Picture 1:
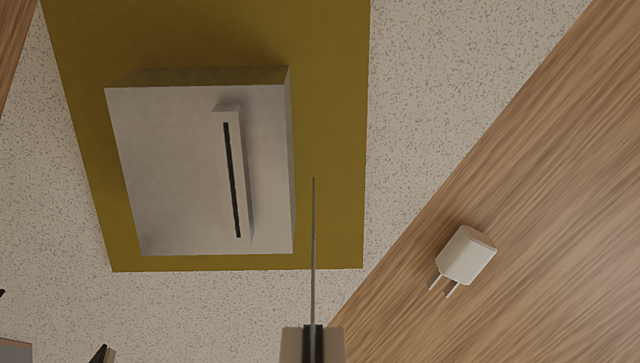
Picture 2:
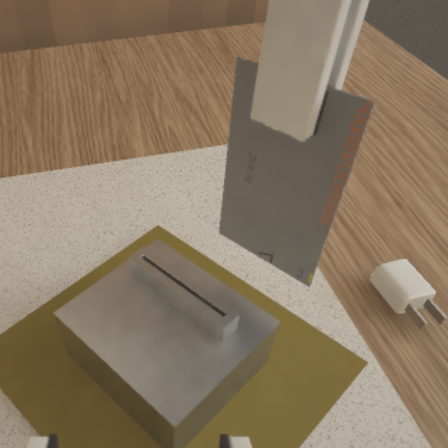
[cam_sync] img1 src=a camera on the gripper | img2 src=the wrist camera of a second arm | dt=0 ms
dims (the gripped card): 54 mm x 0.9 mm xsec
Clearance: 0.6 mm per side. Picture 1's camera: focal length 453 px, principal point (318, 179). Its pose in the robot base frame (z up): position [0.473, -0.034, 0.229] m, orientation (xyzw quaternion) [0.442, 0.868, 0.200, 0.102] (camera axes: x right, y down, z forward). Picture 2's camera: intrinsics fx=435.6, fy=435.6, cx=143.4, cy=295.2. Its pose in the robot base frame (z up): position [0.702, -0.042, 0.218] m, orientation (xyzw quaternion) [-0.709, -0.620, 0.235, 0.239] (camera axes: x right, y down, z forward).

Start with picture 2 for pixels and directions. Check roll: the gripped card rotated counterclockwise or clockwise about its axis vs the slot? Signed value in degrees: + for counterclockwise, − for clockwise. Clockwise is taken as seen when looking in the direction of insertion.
-1.1

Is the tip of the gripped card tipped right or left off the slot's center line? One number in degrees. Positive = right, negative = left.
1.2

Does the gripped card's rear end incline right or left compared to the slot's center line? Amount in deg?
1.2 deg left

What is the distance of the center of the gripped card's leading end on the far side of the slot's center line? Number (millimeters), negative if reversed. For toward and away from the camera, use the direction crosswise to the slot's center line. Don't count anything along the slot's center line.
17.3

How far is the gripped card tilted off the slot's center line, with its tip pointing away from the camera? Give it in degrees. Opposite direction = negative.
-1.3
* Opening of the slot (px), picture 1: (232, 183)
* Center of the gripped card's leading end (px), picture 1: (313, 233)
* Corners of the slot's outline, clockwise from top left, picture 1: (222, 123), (227, 123), (240, 237), (236, 237)
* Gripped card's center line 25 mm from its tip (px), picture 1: (313, 266)
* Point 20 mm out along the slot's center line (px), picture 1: (223, 206)
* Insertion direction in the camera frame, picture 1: [0.00, -0.44, 0.90]
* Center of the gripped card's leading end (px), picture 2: (261, 258)
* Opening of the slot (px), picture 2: (180, 283)
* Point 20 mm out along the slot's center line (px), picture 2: (182, 255)
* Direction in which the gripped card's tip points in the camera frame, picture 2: [0.05, 0.65, 0.76]
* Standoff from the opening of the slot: 7.3 mm
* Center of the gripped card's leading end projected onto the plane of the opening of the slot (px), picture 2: (259, 268)
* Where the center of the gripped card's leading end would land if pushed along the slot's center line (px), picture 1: (314, 224)
